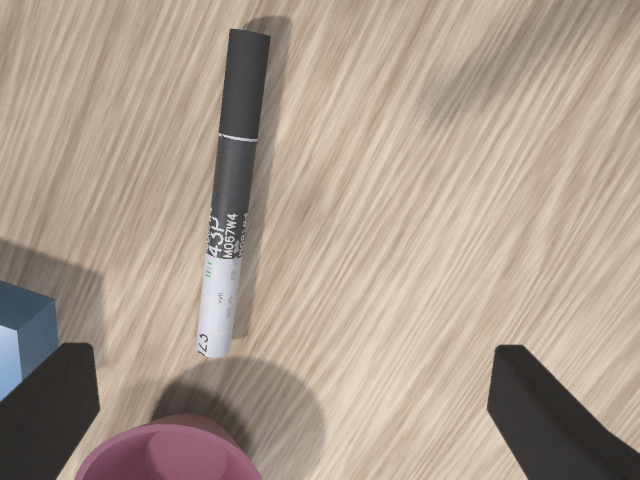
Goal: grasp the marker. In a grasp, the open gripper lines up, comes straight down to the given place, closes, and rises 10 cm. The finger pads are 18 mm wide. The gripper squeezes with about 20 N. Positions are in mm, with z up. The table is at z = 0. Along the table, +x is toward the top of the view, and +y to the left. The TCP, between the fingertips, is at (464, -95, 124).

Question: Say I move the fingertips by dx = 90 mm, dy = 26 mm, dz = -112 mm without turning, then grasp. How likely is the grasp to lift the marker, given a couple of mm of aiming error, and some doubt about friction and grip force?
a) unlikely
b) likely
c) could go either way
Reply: a

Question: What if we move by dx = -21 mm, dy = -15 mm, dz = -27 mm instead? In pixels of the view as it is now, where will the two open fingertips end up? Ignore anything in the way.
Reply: (198, 391) and (500, 391)

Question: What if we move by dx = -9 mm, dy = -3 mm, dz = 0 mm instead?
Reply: (117, 415) and (501, 415)

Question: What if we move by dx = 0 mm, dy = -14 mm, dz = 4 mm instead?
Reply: (155, 389) and (561, 390)
